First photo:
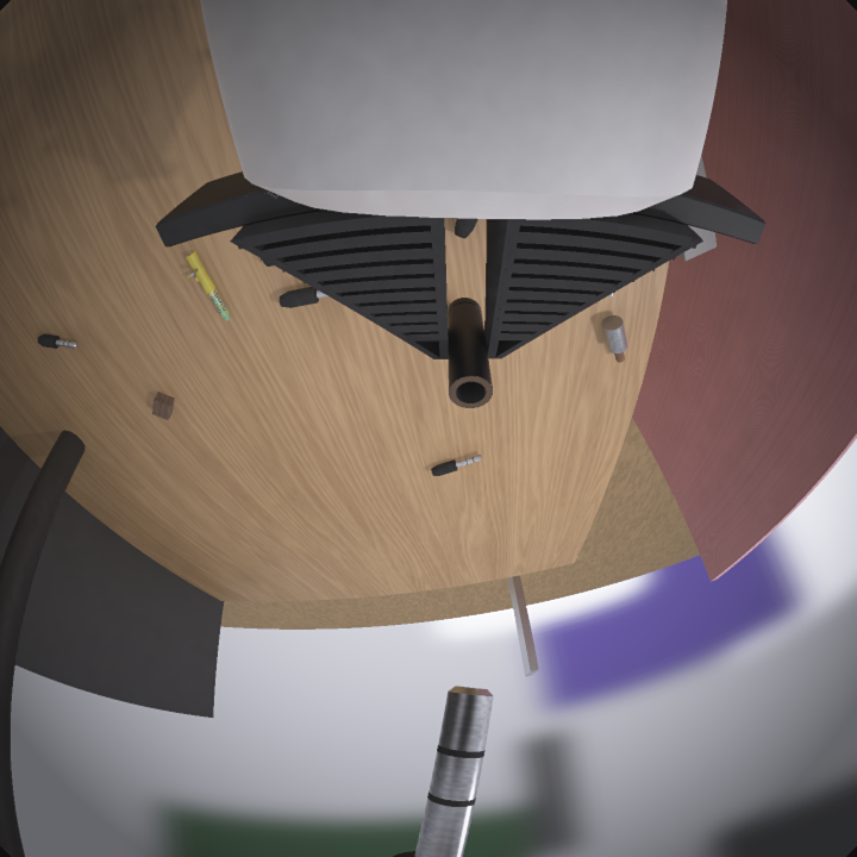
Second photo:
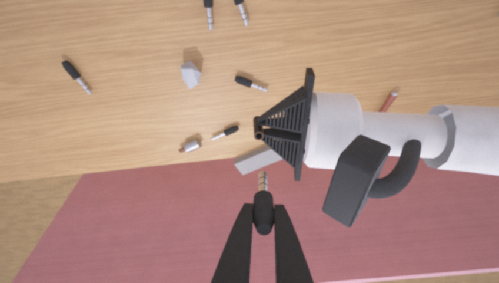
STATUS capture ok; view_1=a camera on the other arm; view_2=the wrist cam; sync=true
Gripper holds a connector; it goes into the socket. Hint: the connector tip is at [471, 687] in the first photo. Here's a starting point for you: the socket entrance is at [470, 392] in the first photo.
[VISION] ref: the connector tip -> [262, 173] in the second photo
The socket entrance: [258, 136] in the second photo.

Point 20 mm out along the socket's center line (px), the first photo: [475, 468]
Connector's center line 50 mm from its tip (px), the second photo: [263, 219]
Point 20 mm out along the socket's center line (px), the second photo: [260, 147]
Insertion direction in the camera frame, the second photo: [-0.01, -0.53, 0.85]
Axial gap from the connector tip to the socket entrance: 57.8 mm
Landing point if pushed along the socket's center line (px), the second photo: [259, 134]
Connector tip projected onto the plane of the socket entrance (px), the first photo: [463, 392]

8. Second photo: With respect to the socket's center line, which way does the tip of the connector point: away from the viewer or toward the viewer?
Away

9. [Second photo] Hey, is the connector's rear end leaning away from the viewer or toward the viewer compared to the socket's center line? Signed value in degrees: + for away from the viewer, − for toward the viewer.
-8

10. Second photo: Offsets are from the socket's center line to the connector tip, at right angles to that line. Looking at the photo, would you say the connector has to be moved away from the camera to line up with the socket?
Yes

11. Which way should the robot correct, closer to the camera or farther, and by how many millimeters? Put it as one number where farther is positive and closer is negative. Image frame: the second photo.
+1.5 mm

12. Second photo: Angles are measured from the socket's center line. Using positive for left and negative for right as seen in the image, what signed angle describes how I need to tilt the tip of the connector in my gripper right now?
2°
